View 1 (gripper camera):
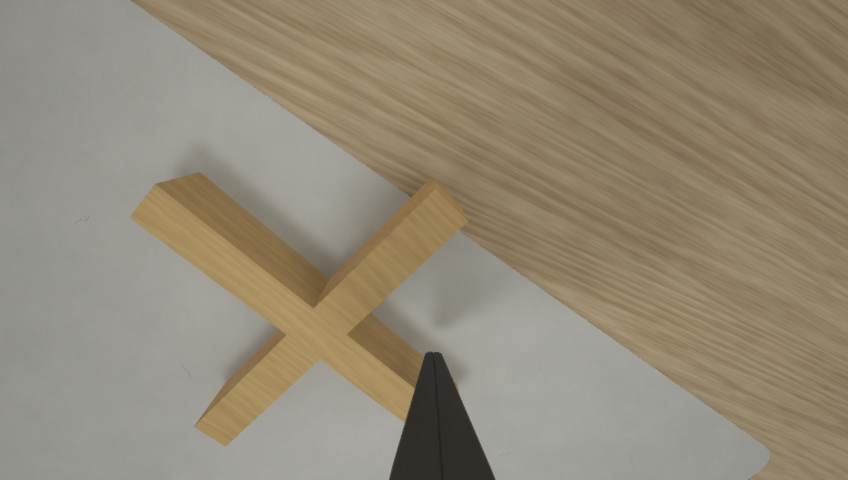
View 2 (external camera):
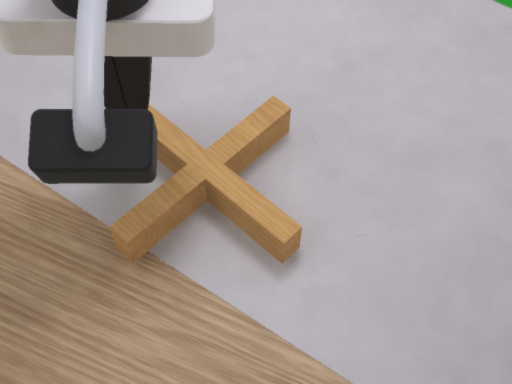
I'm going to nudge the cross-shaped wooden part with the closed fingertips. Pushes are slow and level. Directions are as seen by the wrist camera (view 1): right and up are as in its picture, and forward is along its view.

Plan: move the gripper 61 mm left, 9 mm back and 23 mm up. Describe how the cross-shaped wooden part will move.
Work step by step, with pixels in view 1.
The push goes from (433, 355) to (301, 310).
In view 1, it goes mostly left.
The center of mass is at (324, 317).
The push's line passes through the center of mass.
Pushing left, through the center of mass, slides it with almost no turn.
Answer: It slides along with almost no turn.
